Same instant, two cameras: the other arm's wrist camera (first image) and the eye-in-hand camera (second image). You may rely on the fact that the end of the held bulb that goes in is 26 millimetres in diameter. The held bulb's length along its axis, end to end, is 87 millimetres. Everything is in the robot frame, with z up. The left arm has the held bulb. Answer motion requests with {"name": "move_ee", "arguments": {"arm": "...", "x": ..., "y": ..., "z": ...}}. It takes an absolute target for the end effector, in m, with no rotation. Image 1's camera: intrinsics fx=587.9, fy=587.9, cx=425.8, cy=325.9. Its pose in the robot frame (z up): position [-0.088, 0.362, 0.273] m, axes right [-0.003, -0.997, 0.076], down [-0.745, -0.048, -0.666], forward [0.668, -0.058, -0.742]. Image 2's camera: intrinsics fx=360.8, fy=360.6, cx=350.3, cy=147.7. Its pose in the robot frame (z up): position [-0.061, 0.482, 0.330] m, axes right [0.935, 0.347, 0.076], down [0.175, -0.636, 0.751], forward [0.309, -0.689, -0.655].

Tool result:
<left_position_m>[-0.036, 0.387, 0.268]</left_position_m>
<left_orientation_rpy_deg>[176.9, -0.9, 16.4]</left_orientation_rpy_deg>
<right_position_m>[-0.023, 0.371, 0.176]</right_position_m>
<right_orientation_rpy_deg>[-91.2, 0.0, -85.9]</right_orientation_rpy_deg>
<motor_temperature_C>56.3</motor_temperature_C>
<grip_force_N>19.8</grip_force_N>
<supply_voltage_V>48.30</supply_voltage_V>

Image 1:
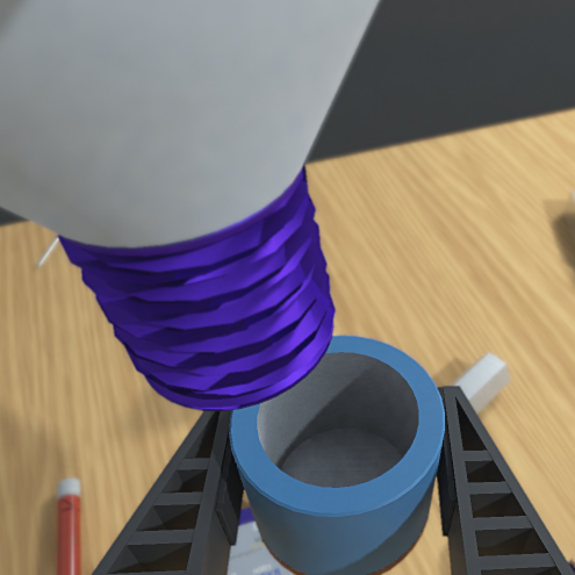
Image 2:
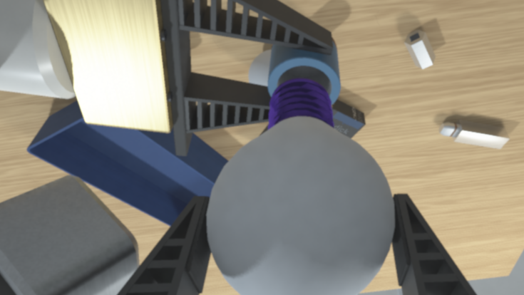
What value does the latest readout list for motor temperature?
56.3 C
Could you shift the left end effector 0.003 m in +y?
{"name": "move_ee", "arguments": {"arm": "left", "x": -0.036, "y": 0.390, "z": 0.268}}
